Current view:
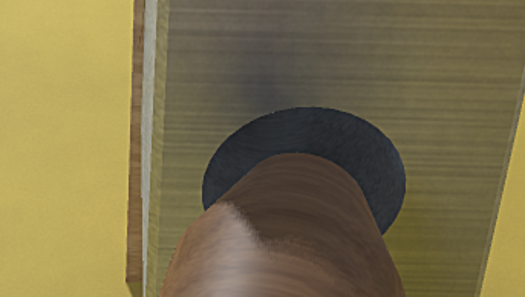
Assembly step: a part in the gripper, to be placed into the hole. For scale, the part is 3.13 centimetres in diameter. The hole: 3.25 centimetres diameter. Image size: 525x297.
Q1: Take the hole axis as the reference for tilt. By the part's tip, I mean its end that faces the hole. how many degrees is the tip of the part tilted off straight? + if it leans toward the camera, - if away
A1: -4°
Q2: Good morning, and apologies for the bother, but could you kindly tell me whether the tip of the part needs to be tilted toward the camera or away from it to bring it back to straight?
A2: Toward
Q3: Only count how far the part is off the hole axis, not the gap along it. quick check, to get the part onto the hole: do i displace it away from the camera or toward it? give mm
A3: away from the camera, 6.4 mm
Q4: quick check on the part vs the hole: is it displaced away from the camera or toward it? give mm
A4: toward the camera, 6.4 mm
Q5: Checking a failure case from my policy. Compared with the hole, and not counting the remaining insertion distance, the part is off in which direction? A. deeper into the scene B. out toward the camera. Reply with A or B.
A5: B
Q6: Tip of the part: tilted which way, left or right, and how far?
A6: 15° to the right
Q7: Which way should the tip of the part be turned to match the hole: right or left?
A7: Left
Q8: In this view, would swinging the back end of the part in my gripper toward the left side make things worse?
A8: Yes
